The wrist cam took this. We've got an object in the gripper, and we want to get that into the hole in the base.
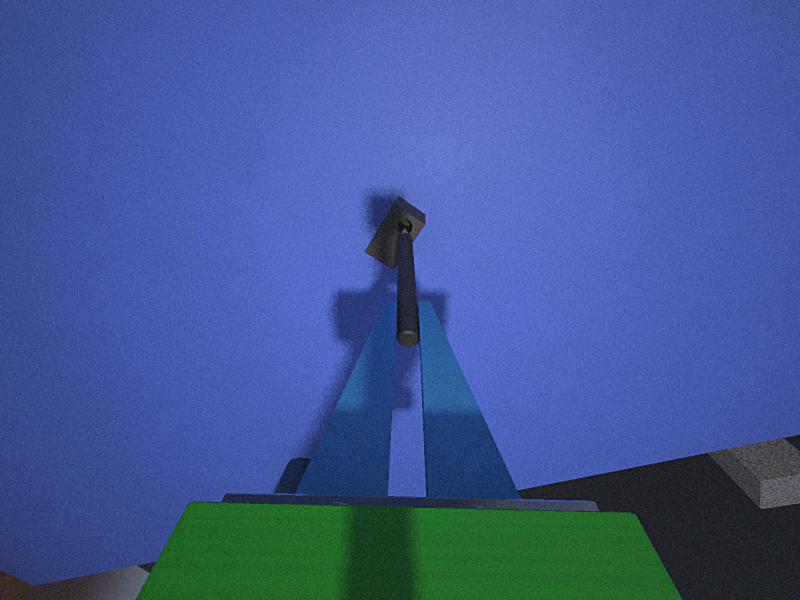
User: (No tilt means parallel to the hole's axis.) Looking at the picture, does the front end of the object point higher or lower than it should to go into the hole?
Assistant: higher

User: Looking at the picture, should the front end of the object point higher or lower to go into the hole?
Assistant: lower

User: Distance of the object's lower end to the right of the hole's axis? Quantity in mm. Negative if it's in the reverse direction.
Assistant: 0.0

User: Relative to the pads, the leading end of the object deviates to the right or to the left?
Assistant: left

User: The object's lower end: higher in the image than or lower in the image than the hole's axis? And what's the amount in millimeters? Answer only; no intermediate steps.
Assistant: lower, 0.8 mm

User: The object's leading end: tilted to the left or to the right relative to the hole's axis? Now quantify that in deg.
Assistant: left, 5 deg

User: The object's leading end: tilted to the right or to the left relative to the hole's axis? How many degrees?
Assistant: left, 5 deg
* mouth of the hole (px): [404, 227]
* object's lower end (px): [404, 228]
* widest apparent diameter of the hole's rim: 15 px
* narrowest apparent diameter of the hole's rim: 15 px
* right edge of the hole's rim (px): [412, 227]
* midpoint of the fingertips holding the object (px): [407, 304]
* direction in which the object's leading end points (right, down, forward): [0.00, -0.63, 0.77]
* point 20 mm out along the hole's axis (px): [403, 232]

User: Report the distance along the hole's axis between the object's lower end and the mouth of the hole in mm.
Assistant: Hard to tell when looking along the axis: roughly 0 to 26 mm. A look from the side would help.
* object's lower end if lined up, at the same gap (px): [404, 227]
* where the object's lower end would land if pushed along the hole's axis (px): [404, 227]
